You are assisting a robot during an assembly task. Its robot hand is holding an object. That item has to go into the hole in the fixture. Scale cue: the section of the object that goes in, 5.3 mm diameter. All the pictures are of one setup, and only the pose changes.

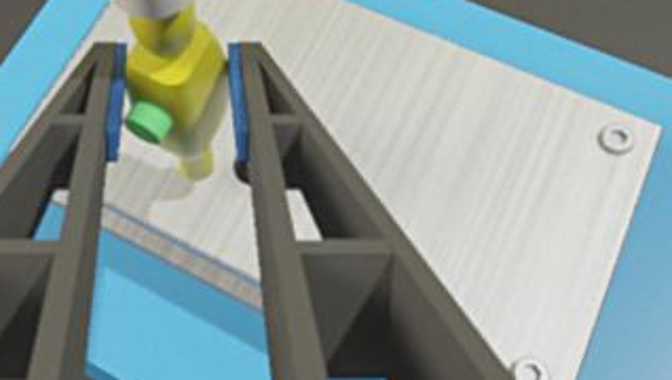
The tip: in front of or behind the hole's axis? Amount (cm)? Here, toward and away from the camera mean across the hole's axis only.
0.11 cm in front
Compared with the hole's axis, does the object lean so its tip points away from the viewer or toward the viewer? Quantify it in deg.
0°
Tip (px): (197, 165)
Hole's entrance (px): (253, 166)
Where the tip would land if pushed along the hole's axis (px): (201, 181)
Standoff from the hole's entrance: 0.61 cm

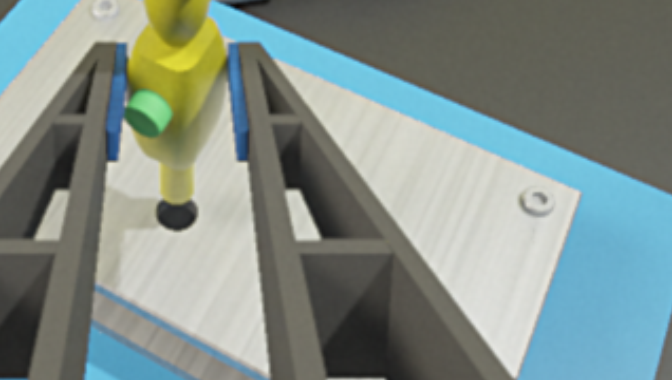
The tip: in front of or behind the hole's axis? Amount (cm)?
0.00 cm
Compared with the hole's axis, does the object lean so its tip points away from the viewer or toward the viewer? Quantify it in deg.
0°
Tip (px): (177, 188)
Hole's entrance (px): (177, 212)
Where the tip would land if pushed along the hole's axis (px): (177, 212)
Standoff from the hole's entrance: 0.66 cm
